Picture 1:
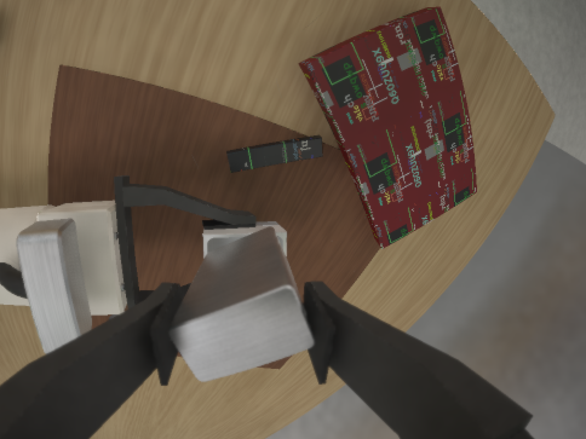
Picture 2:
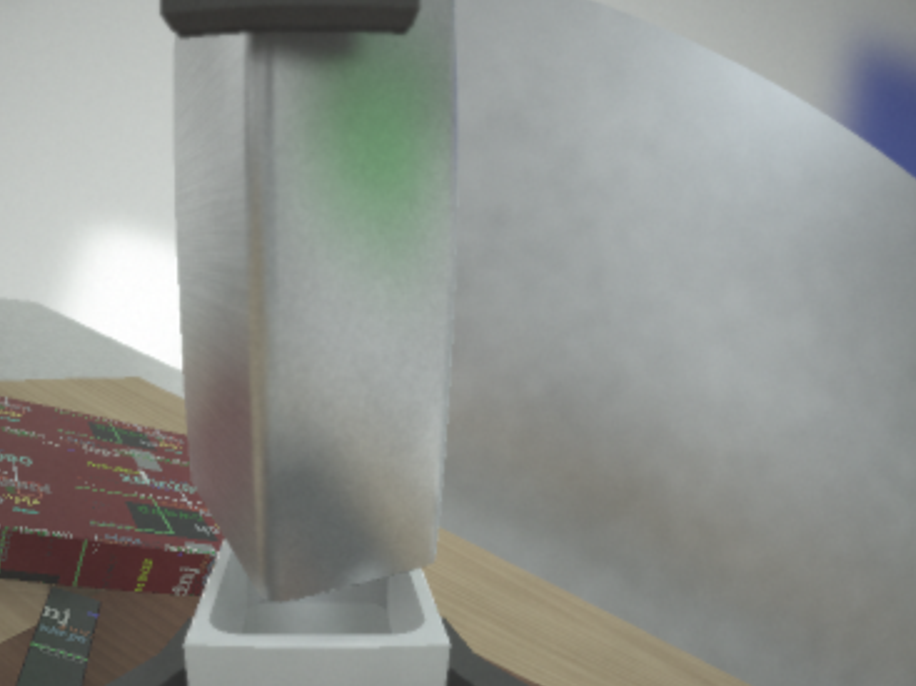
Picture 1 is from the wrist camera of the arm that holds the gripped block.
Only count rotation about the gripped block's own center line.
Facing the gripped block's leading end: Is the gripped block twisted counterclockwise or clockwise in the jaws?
clockwise

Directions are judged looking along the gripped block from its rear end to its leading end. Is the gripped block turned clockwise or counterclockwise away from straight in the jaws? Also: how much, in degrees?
23.4° counterclockwise

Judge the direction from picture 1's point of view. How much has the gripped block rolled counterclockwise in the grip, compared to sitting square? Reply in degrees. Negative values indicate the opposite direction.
+23.4
